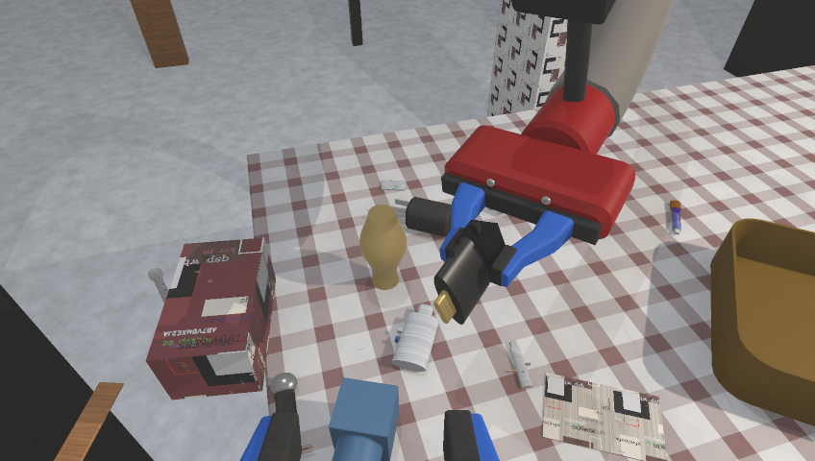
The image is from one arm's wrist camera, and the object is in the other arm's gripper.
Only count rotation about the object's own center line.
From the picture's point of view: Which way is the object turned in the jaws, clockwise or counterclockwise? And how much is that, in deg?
Counterclockwise, 18°

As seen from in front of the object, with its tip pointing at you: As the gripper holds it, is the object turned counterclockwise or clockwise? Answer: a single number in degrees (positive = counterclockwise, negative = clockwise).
18

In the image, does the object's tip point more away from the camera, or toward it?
Toward
